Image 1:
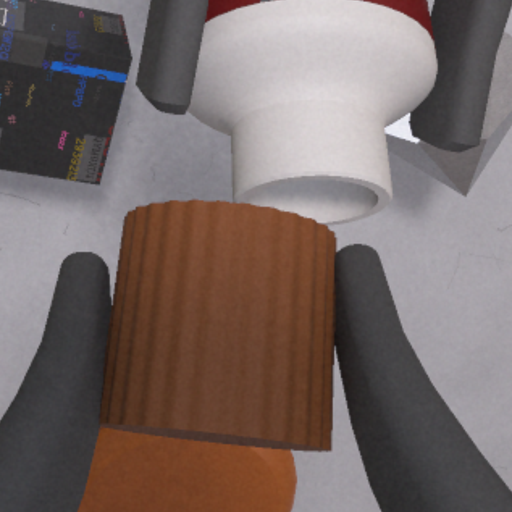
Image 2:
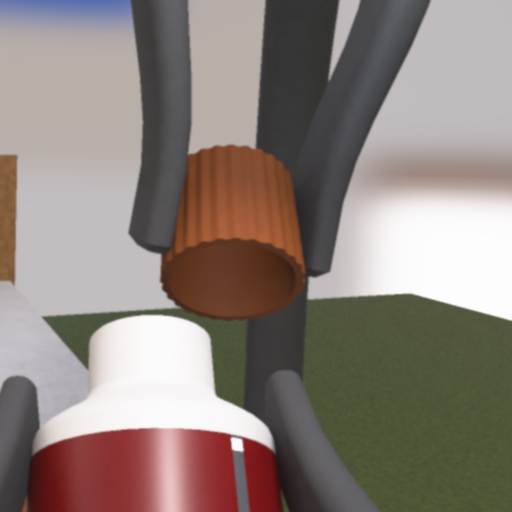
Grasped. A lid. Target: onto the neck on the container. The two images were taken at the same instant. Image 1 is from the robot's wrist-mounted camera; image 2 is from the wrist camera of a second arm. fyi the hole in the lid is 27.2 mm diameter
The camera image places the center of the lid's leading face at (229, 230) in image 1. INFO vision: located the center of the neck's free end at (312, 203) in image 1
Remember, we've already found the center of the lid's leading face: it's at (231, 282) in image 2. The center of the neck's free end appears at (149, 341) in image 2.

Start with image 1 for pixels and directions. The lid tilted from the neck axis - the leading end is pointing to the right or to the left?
right
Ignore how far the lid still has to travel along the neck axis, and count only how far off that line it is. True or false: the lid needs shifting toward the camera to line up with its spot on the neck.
False
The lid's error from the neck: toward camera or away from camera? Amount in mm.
Toward camera, 15 mm.
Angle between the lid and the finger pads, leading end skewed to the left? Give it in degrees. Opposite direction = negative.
-7
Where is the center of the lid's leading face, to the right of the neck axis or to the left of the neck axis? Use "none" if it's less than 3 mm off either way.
left
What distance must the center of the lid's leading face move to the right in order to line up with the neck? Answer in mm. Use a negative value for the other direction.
13
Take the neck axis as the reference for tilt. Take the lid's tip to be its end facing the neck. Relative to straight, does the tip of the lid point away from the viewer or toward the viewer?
toward
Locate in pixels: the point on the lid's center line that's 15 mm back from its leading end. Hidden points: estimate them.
(220, 340)
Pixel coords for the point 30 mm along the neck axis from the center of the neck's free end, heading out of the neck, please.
(326, 402)
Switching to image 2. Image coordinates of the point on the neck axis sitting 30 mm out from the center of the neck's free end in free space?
(146, 227)
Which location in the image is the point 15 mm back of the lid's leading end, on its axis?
(229, 228)
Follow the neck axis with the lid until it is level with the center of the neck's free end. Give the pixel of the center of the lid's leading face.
(236, 321)
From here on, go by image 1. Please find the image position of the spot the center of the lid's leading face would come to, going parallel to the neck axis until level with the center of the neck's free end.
(228, 171)
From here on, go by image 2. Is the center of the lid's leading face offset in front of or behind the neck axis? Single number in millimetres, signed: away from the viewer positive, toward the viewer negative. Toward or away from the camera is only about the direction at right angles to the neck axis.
-8
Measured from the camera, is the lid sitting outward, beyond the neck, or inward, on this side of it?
Inward
